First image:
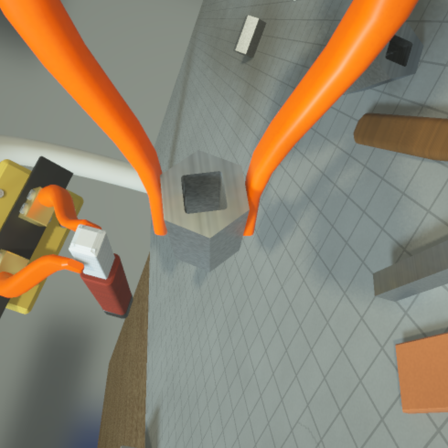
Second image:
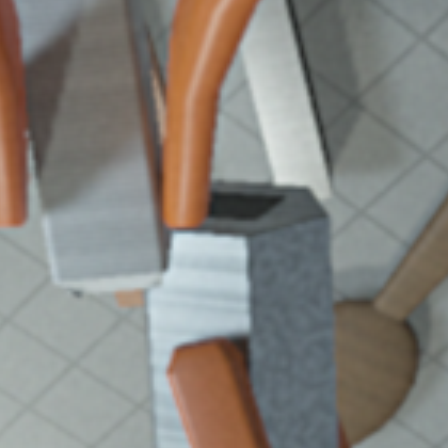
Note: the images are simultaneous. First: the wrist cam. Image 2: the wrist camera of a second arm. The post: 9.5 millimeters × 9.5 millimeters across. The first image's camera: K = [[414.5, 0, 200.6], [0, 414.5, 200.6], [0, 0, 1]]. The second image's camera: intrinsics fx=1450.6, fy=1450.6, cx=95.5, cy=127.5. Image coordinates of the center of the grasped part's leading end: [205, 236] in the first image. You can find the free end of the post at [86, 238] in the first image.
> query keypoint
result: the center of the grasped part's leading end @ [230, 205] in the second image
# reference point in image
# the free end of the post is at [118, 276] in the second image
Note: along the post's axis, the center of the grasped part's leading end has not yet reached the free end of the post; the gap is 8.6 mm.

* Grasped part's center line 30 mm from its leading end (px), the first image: [204, 198]
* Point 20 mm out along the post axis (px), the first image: [74, 213]
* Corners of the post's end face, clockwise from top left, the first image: [79, 224], [102, 230], [93, 252], [70, 246]
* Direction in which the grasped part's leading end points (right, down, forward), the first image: [0.02, 0.38, 0.92]
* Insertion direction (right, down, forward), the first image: [-0.08, 0.43, 0.90]
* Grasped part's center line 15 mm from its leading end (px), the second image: [236, 335]
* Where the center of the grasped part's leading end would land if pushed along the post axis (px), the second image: [220, 130]
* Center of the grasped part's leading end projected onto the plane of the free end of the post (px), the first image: [202, 245]

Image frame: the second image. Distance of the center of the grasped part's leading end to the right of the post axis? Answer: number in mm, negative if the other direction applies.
11.3

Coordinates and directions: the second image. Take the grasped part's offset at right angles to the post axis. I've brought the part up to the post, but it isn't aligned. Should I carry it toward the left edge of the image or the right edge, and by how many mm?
The left edge, 11.3 mm

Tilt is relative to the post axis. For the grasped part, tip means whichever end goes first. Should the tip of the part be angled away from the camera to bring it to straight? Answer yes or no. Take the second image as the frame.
no

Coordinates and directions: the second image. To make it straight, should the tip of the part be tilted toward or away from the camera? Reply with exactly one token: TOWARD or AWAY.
TOWARD

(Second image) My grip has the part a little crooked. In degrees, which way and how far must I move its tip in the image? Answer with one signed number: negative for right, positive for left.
4°

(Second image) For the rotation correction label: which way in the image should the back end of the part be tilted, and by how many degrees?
Right, 4°

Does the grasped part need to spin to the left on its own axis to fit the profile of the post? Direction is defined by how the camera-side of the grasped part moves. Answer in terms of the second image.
No

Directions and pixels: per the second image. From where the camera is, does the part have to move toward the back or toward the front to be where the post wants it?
front

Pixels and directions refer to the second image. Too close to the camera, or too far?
Too far.

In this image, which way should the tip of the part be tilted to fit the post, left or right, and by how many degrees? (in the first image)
Left, 6 degrees
